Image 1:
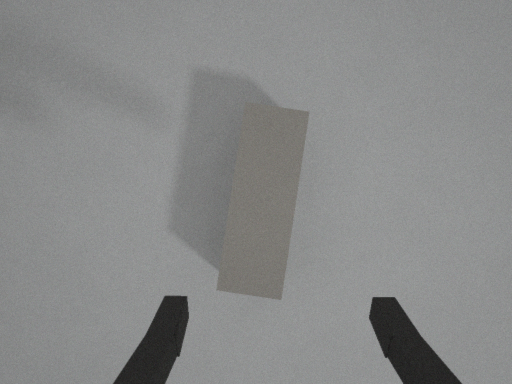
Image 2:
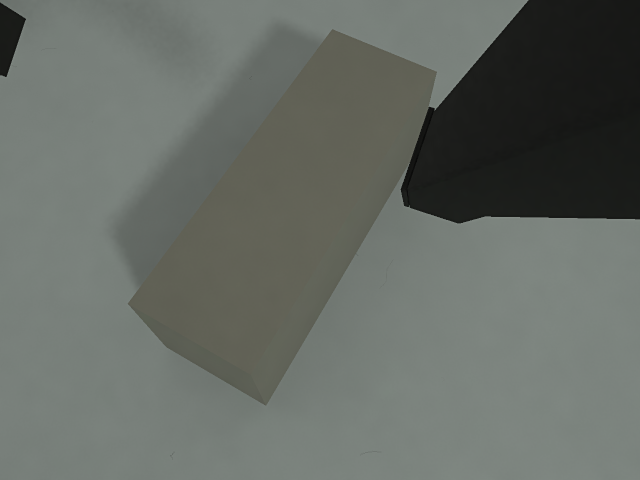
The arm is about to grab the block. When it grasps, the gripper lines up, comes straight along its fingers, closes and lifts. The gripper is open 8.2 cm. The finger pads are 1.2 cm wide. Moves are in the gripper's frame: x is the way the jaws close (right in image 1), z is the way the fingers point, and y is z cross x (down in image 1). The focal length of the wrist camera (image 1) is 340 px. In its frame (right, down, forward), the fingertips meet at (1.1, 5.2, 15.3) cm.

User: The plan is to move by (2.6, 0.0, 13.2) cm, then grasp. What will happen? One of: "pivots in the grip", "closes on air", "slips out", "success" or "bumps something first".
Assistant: bumps something first

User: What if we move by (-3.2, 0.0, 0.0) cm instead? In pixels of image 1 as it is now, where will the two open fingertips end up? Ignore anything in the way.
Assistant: (117, 306) and (299, 307)

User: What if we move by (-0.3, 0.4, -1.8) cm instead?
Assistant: (172, 345) and (375, 346)

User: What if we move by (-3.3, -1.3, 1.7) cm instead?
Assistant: (123, 258) and (294, 259)

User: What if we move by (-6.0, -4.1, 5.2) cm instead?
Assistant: (89, 178) and (241, 179)

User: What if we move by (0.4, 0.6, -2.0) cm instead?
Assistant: (191, 351) and (394, 352)

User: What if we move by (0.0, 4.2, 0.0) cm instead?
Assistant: (194, 371) and (358, 372)

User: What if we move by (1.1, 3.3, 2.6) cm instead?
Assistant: (221, 318) and (367, 319)
